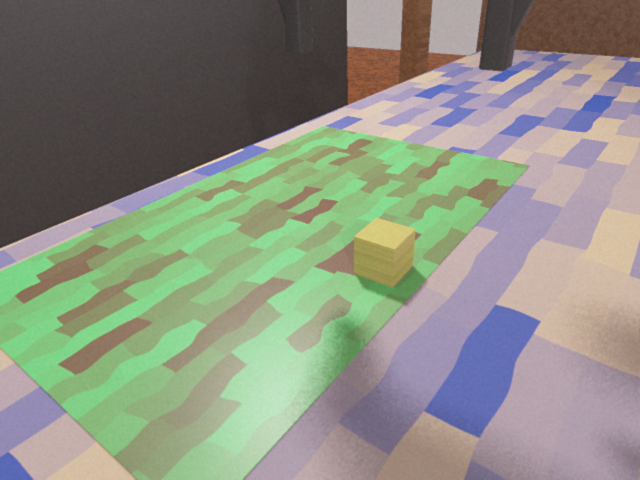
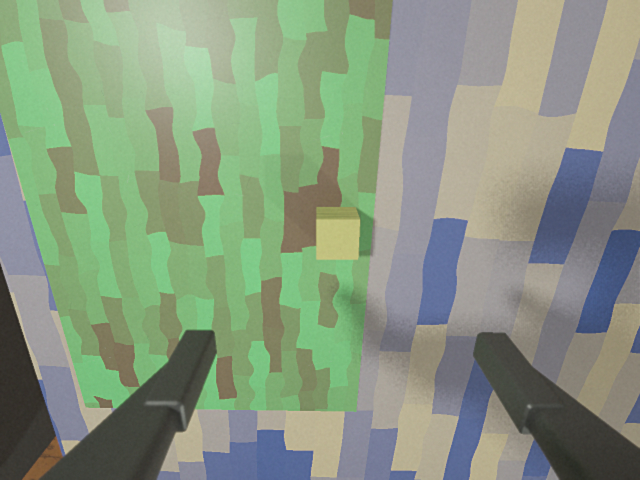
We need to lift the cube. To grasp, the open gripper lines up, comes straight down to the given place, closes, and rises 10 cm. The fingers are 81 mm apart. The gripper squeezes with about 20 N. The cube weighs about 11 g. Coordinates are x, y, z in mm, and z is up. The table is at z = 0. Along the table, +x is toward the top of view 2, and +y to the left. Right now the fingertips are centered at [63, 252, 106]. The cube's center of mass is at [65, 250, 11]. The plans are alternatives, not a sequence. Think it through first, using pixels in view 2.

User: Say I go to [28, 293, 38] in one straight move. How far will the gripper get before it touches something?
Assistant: Path of the gripper's tip: [345, 343] to [255, 314]
Height above the table: 106 mm to 38 mm
Nothing is in the way.
Answer: All the way

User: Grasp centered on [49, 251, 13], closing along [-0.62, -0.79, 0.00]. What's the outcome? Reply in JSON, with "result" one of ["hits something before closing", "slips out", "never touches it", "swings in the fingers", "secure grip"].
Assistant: Open fingertips: [276, 216] and [385, 296]
Their height above the table: 13 mm
Way in: clear.
The fingers overlap it by 10 mm from their tips.
They meet a corner or a slope.
That's too steep for friction to hold.
Answer: {"result": "slips out"}

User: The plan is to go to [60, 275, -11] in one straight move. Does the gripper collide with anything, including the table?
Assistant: Path of the gripper's tip: [345, 343] to [294, 227]
Height above the table: 106 mm to -11 mm
After 109 mm, a finger hits the table at [367, 226].
Answer: Yes

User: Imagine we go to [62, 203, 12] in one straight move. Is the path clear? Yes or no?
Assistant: Path of the gripper's tip: [345, 343] to [419, 236]
Height above the table: 106 mm to 12 mm
After 94 mm, a finger hits the cube at [337, 235].
Answer: No

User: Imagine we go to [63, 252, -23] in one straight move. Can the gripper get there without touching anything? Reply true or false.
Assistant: Path of the gripper's tip: [345, 343] to [330, 216]
Height above the table: 106 mm to -23 mm
After 107 mm, a finger hits the table at [403, 221].
Answer: false
